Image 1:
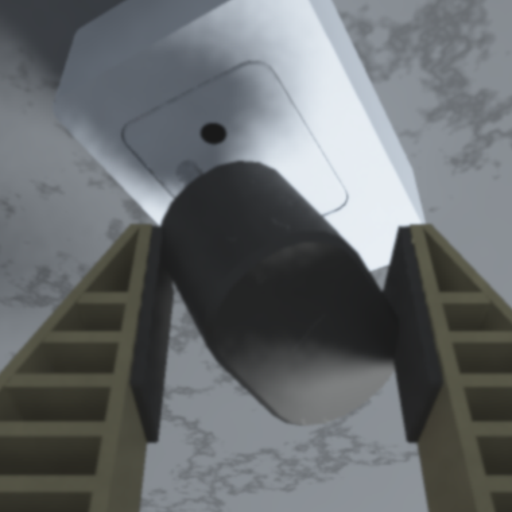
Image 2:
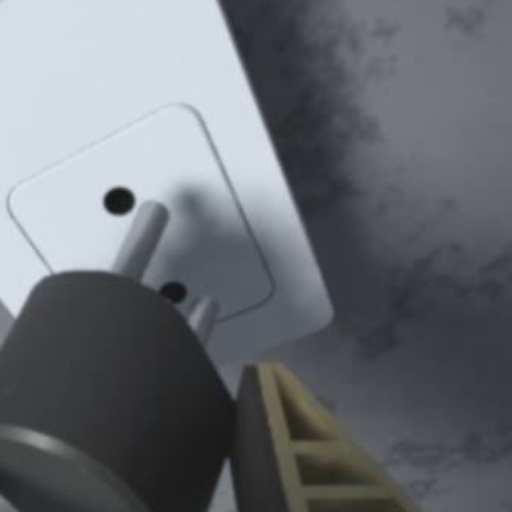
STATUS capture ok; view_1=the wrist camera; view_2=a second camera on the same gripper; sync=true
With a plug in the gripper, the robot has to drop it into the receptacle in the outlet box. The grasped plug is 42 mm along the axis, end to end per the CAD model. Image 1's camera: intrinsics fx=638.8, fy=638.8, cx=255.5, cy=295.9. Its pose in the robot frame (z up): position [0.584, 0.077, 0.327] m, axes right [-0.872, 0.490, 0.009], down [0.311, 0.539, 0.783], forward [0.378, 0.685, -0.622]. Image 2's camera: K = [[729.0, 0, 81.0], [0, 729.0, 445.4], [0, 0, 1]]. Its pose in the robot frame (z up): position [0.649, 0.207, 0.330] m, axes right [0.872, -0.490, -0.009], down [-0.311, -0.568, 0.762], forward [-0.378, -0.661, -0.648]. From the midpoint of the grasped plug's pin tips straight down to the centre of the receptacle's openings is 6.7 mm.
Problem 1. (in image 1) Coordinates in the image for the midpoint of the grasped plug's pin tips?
(215, 206)
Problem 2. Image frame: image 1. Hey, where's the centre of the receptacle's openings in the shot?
(240, 169)
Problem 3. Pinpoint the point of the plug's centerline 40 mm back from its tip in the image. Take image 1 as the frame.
(309, 334)
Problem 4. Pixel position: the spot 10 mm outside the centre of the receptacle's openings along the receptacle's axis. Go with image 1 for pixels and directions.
(240, 206)
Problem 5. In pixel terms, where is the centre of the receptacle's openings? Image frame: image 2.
(147, 250)
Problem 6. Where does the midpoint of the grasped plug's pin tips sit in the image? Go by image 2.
(183, 259)
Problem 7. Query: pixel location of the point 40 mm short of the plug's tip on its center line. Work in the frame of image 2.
(80, 499)
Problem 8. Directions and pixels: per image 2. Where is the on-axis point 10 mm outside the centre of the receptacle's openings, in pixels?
(150, 290)
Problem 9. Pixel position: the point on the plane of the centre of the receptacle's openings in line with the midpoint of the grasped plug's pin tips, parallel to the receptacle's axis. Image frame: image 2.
(179, 233)
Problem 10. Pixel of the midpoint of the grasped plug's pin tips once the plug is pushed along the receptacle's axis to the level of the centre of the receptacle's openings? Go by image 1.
(216, 182)
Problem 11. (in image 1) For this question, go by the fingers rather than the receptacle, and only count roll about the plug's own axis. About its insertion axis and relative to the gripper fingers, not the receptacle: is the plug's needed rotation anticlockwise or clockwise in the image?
clockwise
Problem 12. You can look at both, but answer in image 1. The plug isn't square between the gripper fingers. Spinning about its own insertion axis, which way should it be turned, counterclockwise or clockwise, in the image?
clockwise
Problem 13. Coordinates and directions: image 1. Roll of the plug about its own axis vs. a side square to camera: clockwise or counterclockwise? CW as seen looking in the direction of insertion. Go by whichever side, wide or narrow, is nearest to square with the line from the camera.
counterclockwise
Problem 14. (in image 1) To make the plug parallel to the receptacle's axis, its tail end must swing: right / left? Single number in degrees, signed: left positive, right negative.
+20.5
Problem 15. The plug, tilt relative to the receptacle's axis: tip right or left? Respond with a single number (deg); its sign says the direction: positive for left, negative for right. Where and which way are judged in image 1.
+20.5
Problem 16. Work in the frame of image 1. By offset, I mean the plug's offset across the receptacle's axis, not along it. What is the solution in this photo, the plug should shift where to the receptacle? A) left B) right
B
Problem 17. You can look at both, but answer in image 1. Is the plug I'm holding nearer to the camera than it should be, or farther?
It's farther than it should be.
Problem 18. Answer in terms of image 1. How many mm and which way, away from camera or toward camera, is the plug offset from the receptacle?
3.3 mm away from the camera.
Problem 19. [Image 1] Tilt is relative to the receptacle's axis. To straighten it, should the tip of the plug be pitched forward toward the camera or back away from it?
The tip should be pitched forward toward the camera.
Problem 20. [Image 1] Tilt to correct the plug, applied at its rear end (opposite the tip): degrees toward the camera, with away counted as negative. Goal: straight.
-16.4°
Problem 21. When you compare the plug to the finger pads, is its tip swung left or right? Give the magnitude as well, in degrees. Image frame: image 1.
left, 21.8°
